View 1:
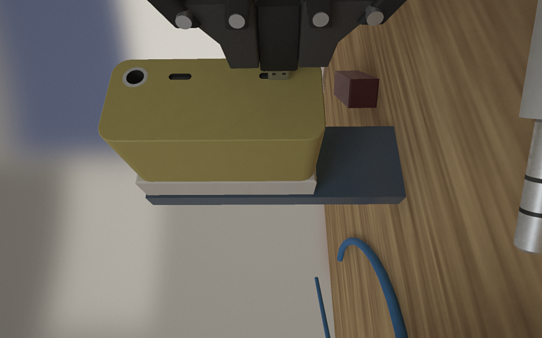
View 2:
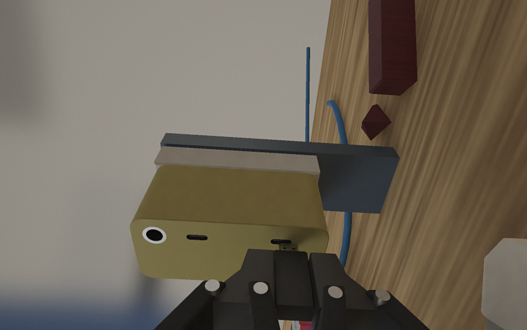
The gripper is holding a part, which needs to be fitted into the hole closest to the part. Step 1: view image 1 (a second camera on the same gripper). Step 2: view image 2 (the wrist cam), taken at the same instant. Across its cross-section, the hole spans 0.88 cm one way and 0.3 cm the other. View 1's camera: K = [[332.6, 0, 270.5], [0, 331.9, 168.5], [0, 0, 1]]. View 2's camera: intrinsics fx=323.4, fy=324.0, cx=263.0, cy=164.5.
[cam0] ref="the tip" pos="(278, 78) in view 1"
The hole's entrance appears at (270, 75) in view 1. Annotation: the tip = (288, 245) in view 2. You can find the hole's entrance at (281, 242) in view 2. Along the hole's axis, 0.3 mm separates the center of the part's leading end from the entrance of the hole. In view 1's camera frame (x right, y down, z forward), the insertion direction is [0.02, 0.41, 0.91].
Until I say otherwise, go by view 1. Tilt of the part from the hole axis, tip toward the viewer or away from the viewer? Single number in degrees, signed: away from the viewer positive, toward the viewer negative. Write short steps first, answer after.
If it were straight, the part would be seen about 40° from end-on
It's seen about 45° from end-on
Its tail end leans 45 - 40 = 5° away from the viewer, so its tip points toward the viewer
Answer: -5
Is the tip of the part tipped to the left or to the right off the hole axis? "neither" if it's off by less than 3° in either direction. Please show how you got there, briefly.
Tip at (278, 78)
30 mm back along its center line: (278, 5)
If it were straight, that would be at (279, 11)
The difference has a component of 0.8 px to the left
At about 3.36 px/mm, that's 0.8 / 3.36 = 0.2 mm
Its tail end leans asin(0.2 / 30) = 0° that way
Answer: neither
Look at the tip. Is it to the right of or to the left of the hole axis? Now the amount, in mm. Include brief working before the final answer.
Tip at (278, 78), hole at (270, 75)
Gap along the axis ≈ 0.3 mm
Pushed straight in, it lands at (278, 78)
Its miss has a component of 8.3 px to the right
Scale that way ≈ 2.63 px/mm
Offset = 8.3 / 2.63 = 3.2 mm
Answer: Right, 3.2 mm
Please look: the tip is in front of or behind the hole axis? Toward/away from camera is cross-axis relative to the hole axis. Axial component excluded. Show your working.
View 1: tip at (278, 78), hole at (270, 75)
View 2: tip at (288, 245), hole at (281, 242)
Let g be the gap along the axis, d the offset away from view 1's camera, and s the offset to the right in view 1
s ≈ 3.2 mm
In view 1 it looks -1.0 mm out along the axis: 0.64 g + 0.77 d - 0.01 s = -1.0
In view 2 it looks 1.4 mm out along the axis: 0.73 g - 0.67 d + 0.09 s = 1.4
Solving: g = 0.2 mm, d = -1.4 mm
Answer: In front
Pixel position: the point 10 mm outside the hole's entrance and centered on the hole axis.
(270, 56)
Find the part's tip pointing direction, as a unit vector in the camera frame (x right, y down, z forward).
[0.03, 0.49, 0.87]
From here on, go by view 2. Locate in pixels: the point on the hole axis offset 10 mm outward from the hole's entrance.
(282, 261)
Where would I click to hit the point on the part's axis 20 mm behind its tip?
(291, 283)
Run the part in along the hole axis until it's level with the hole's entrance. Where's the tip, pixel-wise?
(288, 244)
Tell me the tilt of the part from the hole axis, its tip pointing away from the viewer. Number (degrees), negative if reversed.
5
